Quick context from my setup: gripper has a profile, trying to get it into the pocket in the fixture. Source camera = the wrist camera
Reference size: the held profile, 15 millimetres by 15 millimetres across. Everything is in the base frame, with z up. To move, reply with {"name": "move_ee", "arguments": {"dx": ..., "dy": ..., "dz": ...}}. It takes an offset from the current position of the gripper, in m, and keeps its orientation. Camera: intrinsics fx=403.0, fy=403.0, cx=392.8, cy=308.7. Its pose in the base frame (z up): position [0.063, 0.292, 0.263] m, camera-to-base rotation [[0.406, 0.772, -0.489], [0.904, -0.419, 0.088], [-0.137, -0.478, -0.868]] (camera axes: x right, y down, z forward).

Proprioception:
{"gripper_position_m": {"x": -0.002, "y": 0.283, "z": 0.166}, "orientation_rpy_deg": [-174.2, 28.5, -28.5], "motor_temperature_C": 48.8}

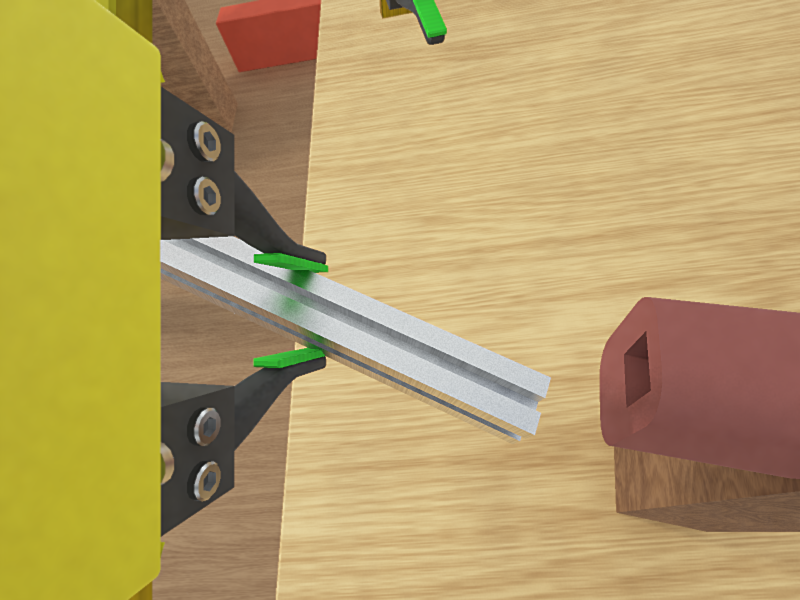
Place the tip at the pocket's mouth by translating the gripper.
{"name": "move_ee", "arguments": {"dx": 0.003, "dy": 0.029, "dz": 0.000}}

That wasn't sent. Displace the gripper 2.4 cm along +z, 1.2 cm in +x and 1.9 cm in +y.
{"name": "move_ee", "arguments": {"dx": 0.012, "dy": 0.019, "dz": 0.024}}
